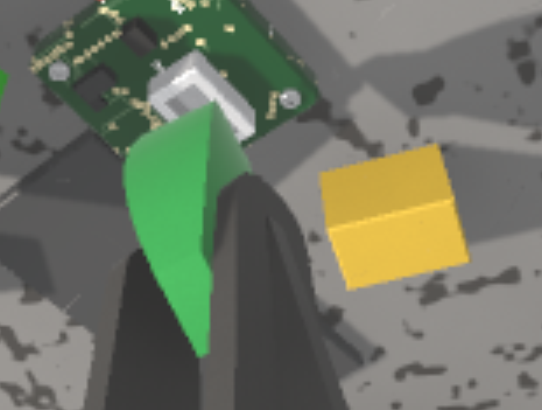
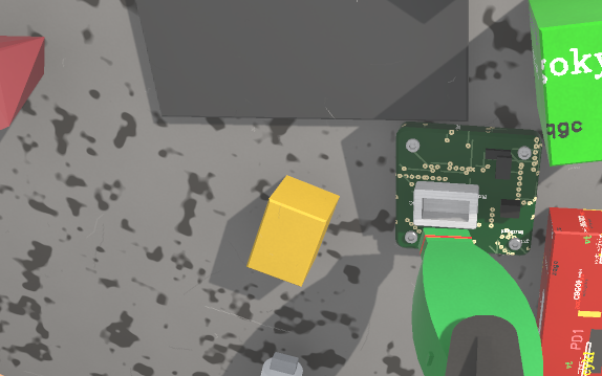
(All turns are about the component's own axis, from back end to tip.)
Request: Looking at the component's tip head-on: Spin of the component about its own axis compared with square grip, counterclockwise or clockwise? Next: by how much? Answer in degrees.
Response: counterclockwise, 14°

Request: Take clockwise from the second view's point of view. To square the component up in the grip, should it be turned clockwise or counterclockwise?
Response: counterclockwise
